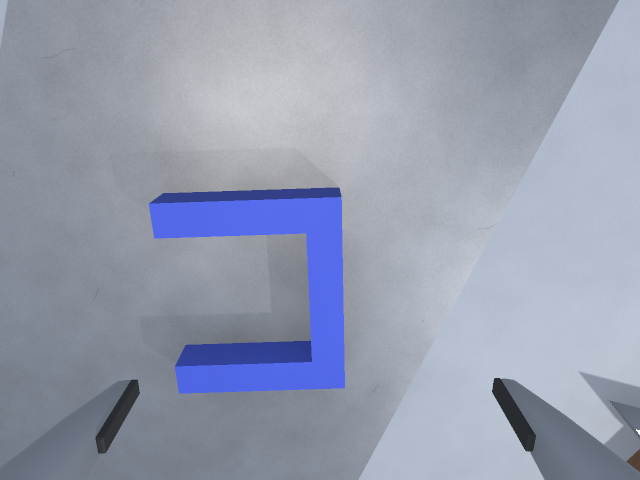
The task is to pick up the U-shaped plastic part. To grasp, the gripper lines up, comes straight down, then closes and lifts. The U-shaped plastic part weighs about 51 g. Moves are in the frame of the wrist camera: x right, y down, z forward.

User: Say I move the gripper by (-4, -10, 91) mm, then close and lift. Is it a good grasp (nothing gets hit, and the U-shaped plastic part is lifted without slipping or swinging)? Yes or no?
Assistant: Yes

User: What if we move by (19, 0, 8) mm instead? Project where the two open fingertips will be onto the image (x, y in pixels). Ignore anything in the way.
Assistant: (225, 375) and (553, 374)

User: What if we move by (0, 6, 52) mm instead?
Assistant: (196, 357) and (438, 356)
